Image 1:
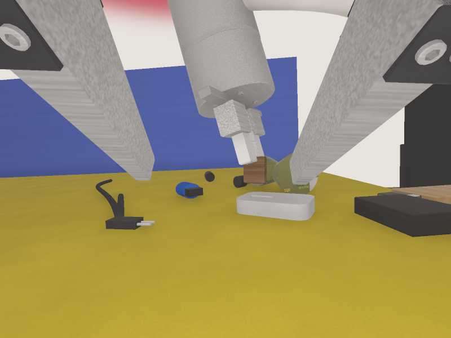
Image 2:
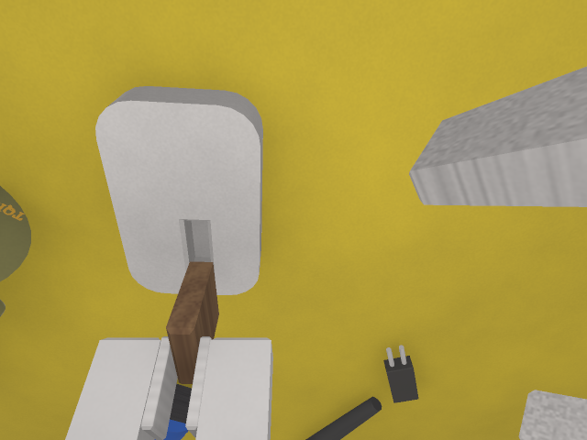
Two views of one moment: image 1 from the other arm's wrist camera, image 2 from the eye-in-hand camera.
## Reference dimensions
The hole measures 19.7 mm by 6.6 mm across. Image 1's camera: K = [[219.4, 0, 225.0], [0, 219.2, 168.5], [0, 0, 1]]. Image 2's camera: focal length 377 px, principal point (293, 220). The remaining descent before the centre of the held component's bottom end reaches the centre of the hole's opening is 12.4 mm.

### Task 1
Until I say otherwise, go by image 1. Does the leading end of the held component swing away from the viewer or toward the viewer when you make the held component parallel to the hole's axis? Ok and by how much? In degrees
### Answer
1 deg away
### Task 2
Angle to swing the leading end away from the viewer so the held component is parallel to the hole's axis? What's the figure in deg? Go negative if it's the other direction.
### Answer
1
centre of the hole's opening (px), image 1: (260, 196)
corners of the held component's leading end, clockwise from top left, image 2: (194, 262), (210, 262), (216, 309), (201, 309)
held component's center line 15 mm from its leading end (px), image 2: (193, 331)
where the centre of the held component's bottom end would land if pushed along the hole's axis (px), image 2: (213, 257)
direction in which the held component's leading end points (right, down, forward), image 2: [0.00, -0.55, 0.84]
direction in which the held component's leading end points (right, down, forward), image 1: [0.02, 1.00, 0.07]
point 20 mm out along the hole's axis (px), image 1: (259, 174)
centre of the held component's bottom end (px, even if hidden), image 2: (205, 286)
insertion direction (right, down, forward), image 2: [-0.02, -0.57, 0.82]
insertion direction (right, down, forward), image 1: [0.05, 1.00, 0.07]
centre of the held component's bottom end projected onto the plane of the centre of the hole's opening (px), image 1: (255, 197)
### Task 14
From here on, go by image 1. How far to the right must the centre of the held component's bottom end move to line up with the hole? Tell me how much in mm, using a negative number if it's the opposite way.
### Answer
4
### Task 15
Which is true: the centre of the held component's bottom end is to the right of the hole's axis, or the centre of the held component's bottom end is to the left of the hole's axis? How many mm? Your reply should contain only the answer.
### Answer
4 mm left
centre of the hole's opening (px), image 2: (197, 250)
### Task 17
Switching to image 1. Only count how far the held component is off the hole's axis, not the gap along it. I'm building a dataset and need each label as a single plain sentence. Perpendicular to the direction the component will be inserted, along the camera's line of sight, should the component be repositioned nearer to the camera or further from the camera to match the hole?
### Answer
It should be repositioned further from the camera.
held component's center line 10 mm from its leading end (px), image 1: (255, 171)
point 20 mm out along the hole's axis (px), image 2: (182, 300)
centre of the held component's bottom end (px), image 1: (255, 183)
